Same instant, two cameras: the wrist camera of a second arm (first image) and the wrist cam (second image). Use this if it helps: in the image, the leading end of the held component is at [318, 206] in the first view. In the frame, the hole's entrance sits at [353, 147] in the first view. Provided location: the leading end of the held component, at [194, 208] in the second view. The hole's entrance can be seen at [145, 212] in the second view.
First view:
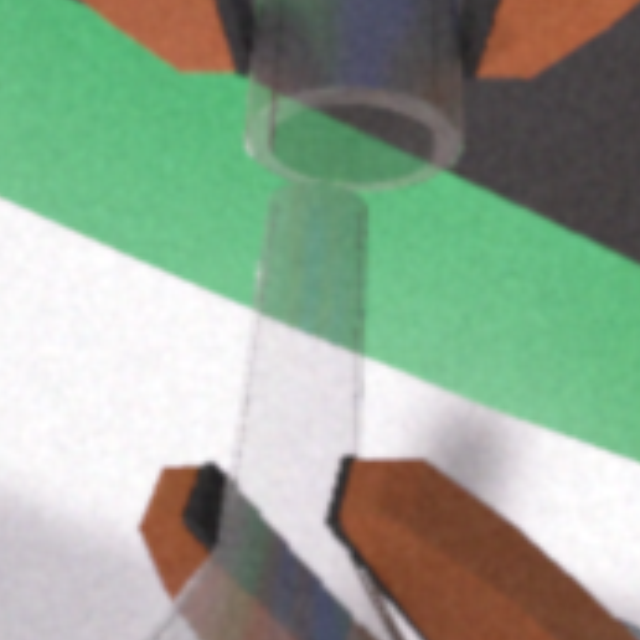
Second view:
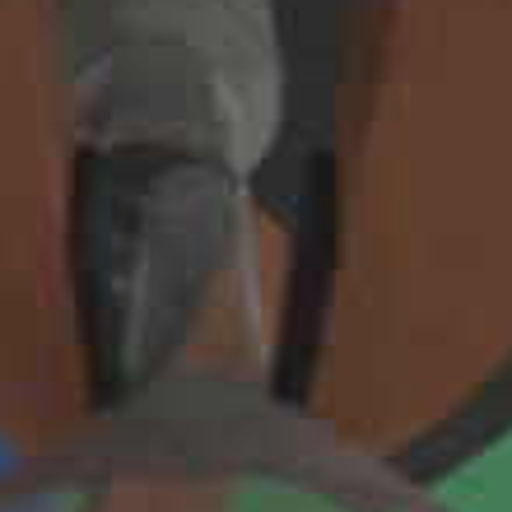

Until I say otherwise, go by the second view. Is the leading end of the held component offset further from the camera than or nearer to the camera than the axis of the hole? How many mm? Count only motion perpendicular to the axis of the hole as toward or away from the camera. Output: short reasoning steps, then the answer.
The second view: leading end at [194, 208], hole at [145, 212]
The first view: leading end at [318, 206], hole at [353, 147]
Let g be the gap along the axis, d the offset away from the second view's camera, and s the offset to the right in the second view
s ≈ 5.8 mm
In the second view it looks -1.1 mm out along the axis: 0.45 g + 0.89 d - 0.04 s = -1.1
In the first view it looks 7.0 mm out along the axis: 0.89 g - 0.43 d + 0.18 s = 7.0
Solving: g = 5.0 mm, d = -3.5 mm
Final answer: 3.5 mm nearer
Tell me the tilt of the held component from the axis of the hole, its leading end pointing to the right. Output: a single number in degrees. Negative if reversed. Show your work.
Leading end at [194, 208]
30 mm back along its center line: [196, 365]
If it were straight, that would be at [191, 349]
The difference has a component of 5.8 px to the right
At about 10.43 px/mm, that's 5.8 / 10.43 = 0.6 mm
Its rear end leans asin(0.6 / 30) = 1° that way, so its leading end points to the left
Final answer: -1
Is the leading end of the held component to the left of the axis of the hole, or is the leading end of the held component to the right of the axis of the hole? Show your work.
Leading end at [194, 208], hole at [145, 212]
Gap along the axis ≈ 5.0 mm
Pushed straight in, it lands at [195, 190]
Its miss has a component of 47.8 px to the right
Scale that way ≈ 8.26 px/mm
Offset = 47.8 / 8.26 = 5.8 mm
Final answer: right
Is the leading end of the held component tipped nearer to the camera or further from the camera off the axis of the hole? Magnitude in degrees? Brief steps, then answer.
If it were straight, the held component would be seen about 27° from end-on
It's seen about 30° from end-on
Its rear end leans 30 - 27 = 3° further from the camera, so its leading end points nearer to the camera
Final answer: 3° nearer
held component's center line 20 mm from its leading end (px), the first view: [304, 369]
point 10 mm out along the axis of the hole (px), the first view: [351, 228]
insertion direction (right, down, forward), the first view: [0.02, -0.91, 0.41]
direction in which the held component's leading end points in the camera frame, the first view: [0.06, -0.89, 0.45]
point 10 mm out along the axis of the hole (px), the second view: [141, 251]
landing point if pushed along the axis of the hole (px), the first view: [320, 167]
